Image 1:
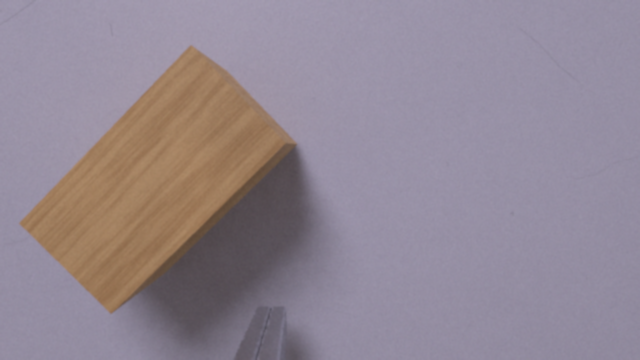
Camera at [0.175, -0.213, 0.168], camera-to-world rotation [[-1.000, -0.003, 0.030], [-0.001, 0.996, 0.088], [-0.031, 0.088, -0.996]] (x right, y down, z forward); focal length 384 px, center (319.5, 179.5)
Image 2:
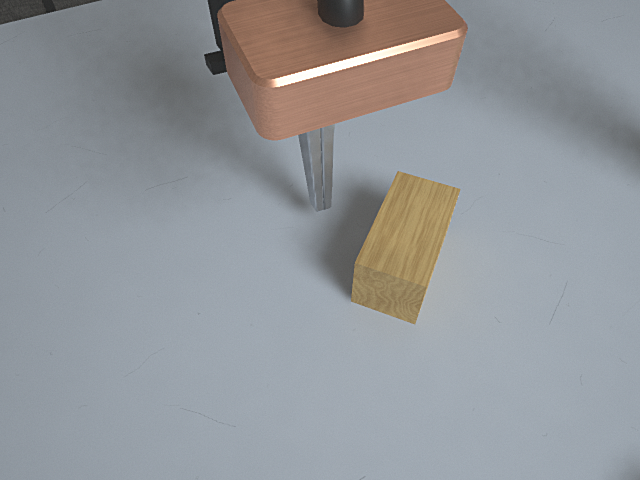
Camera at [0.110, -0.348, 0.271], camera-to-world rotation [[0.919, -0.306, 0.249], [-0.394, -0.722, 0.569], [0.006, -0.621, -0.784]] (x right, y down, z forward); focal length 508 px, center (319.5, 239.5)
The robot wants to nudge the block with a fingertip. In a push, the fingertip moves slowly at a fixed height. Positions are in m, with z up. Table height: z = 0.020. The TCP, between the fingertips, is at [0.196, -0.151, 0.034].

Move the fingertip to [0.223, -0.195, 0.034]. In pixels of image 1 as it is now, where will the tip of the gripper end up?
[195, 196]

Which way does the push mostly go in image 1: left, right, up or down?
up

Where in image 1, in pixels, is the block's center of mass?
[176, 178]

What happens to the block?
It slides along with almost no turn.
